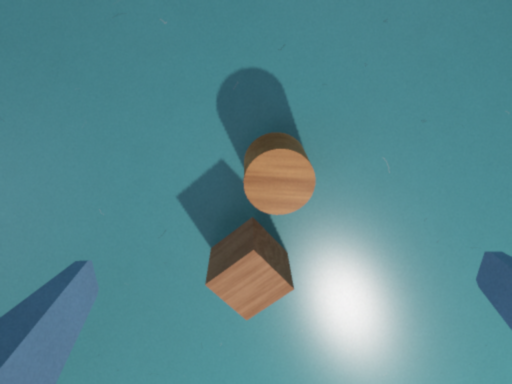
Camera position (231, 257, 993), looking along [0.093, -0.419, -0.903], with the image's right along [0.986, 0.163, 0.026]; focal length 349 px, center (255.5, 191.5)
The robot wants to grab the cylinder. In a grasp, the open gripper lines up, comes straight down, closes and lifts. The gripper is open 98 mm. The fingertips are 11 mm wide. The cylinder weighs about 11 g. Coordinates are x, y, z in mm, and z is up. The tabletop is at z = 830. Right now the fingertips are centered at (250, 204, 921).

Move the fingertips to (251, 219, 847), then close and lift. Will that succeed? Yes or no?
No

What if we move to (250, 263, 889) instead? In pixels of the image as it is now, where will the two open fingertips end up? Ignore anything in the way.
(136, 19) and (500, 16)

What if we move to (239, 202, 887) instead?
(100, 210) and (387, 205)

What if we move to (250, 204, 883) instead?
(138, 204) and (414, 199)

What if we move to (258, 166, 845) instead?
(174, 239) and (370, 235)
